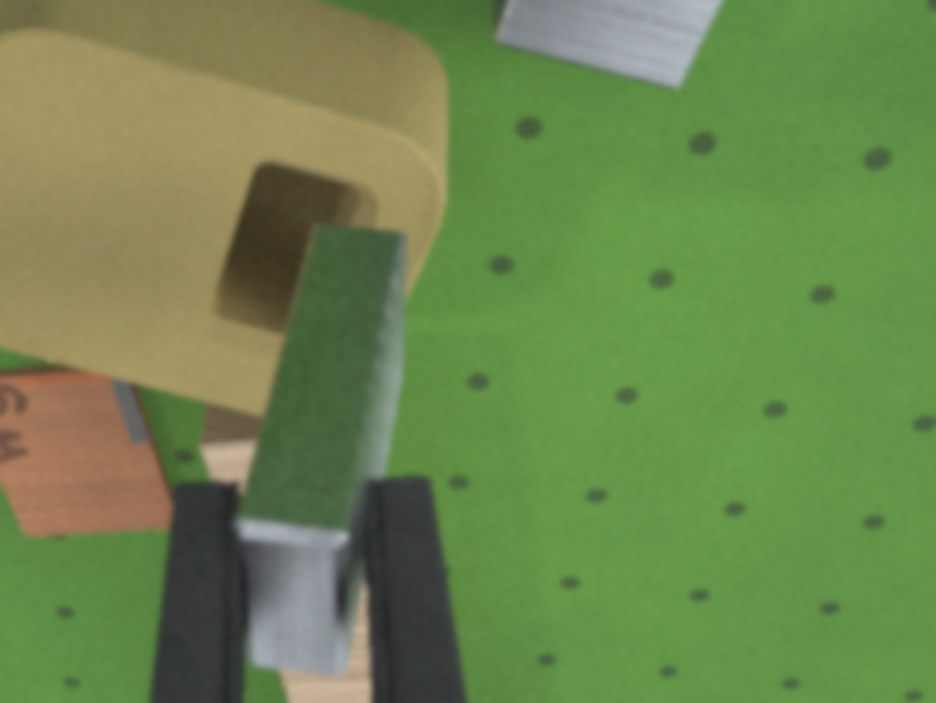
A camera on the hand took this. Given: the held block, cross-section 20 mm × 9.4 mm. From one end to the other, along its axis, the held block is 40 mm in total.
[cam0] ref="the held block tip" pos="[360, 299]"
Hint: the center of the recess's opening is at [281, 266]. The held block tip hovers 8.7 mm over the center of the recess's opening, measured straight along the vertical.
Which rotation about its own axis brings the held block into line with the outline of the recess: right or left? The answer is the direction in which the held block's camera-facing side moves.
Right

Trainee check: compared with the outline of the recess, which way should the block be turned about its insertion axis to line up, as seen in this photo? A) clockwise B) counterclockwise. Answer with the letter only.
A

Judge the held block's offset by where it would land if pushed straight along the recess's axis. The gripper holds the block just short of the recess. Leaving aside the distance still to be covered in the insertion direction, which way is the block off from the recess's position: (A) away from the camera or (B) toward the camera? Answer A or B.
B

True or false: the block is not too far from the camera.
True

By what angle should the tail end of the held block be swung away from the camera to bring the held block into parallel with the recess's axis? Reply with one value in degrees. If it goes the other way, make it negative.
-2

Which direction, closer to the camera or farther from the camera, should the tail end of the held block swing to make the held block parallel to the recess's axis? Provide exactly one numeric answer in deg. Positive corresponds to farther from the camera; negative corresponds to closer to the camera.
-2

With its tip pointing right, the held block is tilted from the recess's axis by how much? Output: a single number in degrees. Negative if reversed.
5

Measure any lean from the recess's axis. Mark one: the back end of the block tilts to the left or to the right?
left

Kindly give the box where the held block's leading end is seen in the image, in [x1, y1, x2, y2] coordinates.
[321, 223, 401, 368]

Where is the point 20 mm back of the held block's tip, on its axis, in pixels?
[329, 440]

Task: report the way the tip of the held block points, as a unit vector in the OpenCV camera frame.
[0.18, -0.76, 0.62]

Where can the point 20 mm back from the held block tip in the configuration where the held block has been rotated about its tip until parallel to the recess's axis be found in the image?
[349, 437]
